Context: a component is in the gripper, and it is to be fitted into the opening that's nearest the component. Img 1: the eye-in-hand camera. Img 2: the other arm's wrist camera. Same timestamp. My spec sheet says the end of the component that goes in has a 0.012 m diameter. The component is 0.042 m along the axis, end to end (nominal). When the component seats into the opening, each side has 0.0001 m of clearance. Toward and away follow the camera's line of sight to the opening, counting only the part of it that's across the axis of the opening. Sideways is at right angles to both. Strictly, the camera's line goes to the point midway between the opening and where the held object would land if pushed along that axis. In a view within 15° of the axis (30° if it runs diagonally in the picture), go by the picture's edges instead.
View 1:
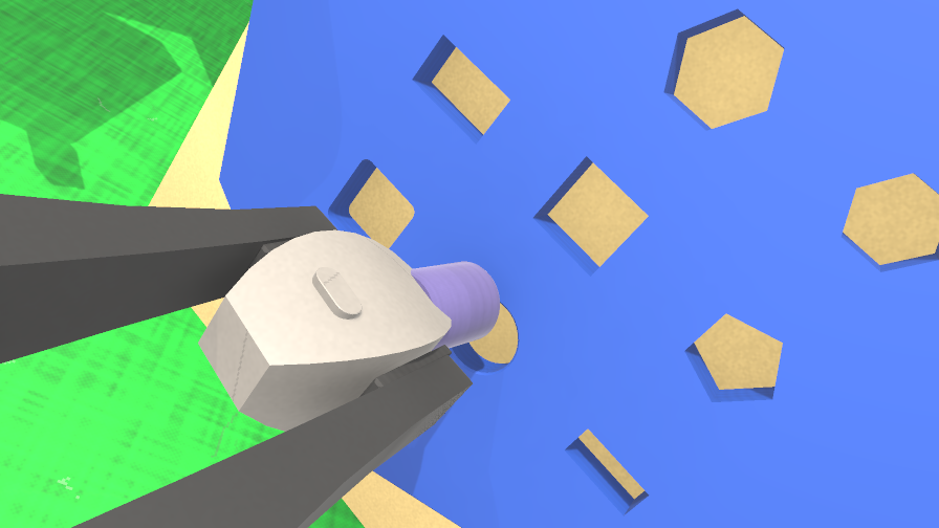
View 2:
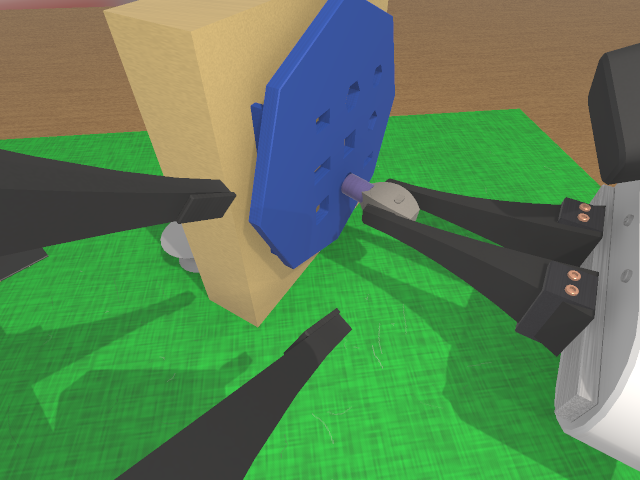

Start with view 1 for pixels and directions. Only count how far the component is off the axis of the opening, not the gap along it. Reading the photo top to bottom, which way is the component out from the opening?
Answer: Toward the top
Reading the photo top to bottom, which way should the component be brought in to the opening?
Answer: Toward the bottom
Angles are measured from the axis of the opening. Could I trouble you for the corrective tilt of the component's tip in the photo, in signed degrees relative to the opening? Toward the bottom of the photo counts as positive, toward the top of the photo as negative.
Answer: -6.0°
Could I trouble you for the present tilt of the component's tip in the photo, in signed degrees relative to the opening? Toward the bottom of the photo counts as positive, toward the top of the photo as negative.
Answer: +6.0°
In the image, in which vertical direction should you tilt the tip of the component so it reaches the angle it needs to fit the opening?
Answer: Up
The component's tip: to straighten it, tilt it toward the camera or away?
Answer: Away, by 6.5°.
